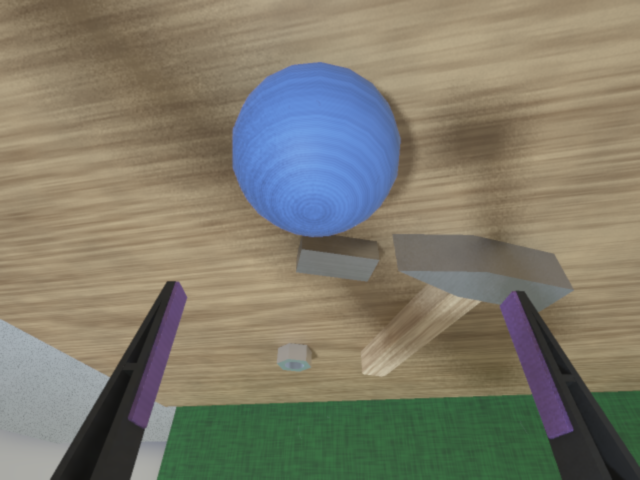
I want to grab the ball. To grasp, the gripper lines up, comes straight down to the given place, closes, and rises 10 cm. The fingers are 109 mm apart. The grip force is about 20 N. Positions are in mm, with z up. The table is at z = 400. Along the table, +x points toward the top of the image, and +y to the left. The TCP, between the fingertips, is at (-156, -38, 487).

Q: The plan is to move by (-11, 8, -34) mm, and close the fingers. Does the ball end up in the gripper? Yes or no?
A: No

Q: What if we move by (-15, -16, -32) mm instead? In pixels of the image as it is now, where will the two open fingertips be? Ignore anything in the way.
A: (251, 244) and (503, 252)

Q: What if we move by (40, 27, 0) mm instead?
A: (27, 200) and (464, 213)

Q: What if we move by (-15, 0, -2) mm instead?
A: (197, 307) and (487, 315)

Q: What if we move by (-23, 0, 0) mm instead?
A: (201, 320) and (481, 328)
